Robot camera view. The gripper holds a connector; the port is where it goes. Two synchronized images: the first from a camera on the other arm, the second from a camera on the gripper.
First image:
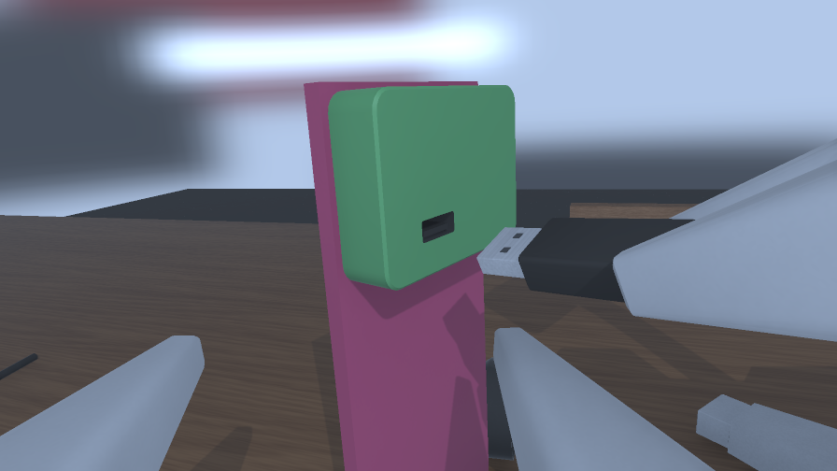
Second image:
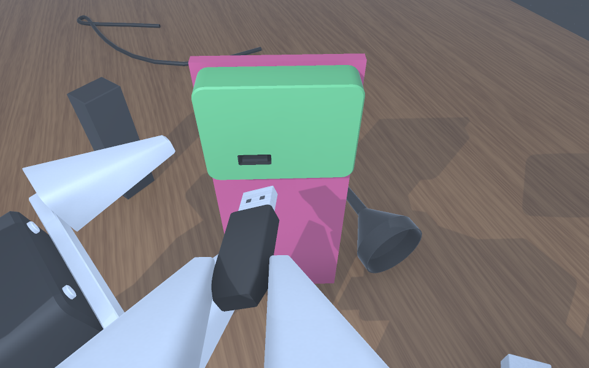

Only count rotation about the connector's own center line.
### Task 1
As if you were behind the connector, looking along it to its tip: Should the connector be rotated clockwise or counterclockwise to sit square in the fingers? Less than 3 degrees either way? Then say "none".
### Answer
clockwise
